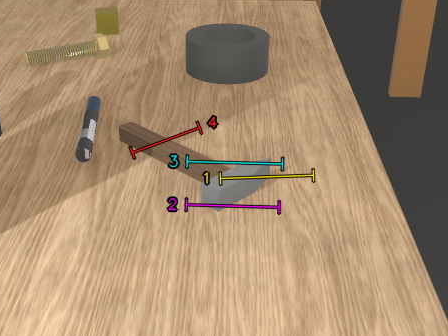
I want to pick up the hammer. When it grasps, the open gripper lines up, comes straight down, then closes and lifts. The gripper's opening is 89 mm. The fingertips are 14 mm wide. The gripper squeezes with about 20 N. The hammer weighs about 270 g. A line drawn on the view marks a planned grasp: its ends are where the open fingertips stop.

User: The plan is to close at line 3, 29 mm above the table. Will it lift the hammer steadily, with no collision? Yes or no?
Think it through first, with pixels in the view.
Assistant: Open fingertips: (187, 161) and (282, 164)
Way in: clear.
Between the pads: nothing. They close 8 mm short of it.
Answer: No
